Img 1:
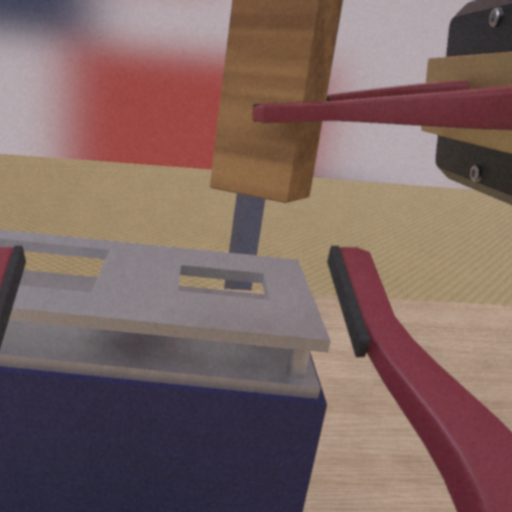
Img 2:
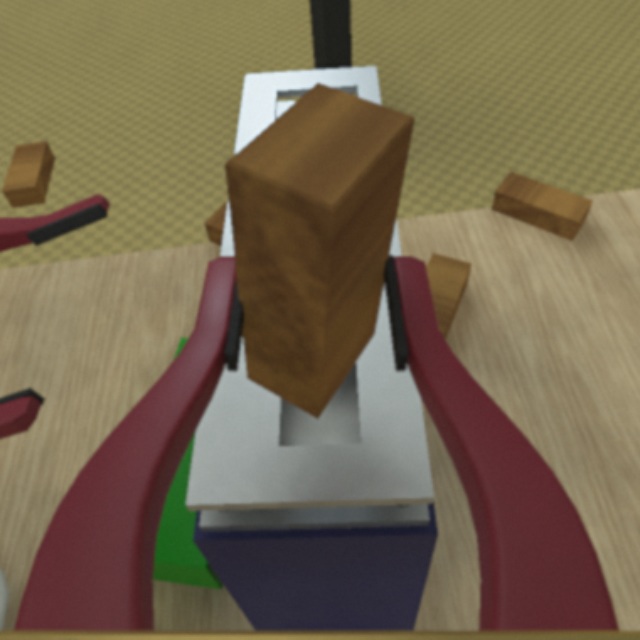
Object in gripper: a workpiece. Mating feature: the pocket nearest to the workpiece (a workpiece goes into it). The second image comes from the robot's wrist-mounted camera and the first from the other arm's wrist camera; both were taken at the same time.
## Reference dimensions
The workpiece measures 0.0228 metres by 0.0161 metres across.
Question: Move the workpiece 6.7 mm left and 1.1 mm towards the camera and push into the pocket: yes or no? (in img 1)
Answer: No. Tilt the workpiece's tail end 6° towards the camera, pivoting on its leading end. Twist it 31° counterclockwise, as seen from its tail end. Then make that move, and guide it straight in.

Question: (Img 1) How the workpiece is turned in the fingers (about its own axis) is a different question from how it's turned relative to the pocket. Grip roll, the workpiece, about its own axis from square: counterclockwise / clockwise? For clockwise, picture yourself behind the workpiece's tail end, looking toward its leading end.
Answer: clockwise

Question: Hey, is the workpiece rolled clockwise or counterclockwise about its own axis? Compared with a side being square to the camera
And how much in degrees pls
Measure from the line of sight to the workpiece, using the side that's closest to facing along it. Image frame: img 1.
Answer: 24° clockwise
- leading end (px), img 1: (259,193)
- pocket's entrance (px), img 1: (223,281)
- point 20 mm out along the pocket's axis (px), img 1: (231,216)
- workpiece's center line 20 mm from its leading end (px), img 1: (270,118)
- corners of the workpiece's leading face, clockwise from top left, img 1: (211,188), (237,184), (307,197), (285,203)
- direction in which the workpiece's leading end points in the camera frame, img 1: [-0.10, 0.95, 0.28]
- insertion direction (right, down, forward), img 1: [-0.09, 0.92, 0.38]
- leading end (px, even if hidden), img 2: (313,356)
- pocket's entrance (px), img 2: (319,395)
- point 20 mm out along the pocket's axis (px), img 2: (313,349)
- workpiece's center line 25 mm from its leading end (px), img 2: (317,275)
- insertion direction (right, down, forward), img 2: [0.07, 0.66, 0.75]
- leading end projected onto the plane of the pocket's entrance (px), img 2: (321,420)
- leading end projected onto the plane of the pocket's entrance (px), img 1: (246,283)

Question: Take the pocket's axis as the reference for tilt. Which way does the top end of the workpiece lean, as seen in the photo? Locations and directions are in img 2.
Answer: Right

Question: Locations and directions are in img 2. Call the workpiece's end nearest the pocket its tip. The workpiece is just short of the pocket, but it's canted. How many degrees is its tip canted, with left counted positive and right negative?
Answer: +6°
